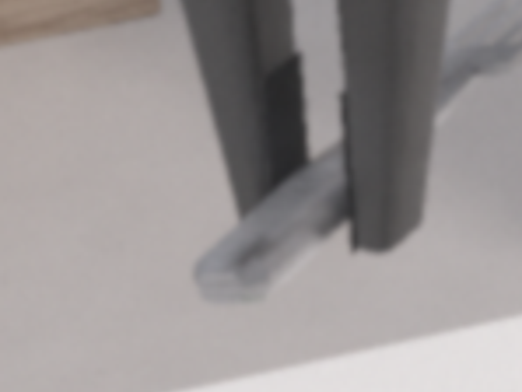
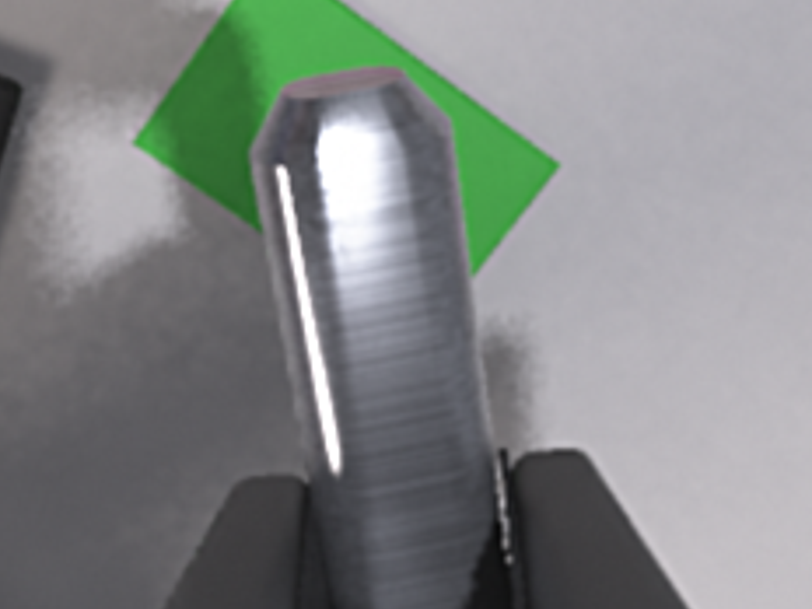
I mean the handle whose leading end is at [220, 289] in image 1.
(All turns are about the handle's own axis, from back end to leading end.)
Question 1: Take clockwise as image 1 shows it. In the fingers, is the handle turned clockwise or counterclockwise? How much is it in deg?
Counterclockwise, 11°

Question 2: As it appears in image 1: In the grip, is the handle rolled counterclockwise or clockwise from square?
Counterclockwise

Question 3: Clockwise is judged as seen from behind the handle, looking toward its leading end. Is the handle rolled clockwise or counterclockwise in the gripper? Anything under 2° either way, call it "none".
Clockwise

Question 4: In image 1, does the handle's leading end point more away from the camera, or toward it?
Toward

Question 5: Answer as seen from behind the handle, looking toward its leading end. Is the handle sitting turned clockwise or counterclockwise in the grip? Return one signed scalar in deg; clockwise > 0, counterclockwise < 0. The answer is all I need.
11
